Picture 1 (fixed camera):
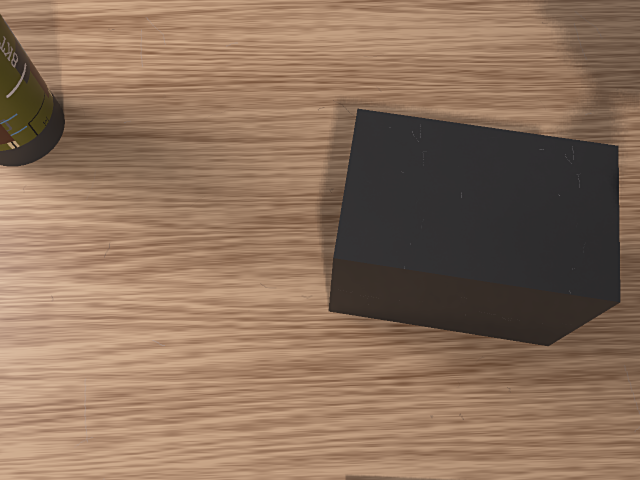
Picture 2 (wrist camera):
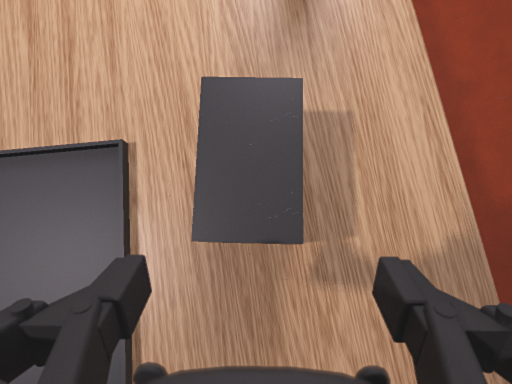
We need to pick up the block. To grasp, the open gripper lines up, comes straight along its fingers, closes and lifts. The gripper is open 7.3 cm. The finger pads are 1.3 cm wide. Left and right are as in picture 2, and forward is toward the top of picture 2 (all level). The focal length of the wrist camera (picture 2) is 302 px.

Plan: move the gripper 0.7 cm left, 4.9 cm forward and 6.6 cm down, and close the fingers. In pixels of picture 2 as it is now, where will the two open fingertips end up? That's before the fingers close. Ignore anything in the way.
(185, 174) and (313, 174)

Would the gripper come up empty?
No.
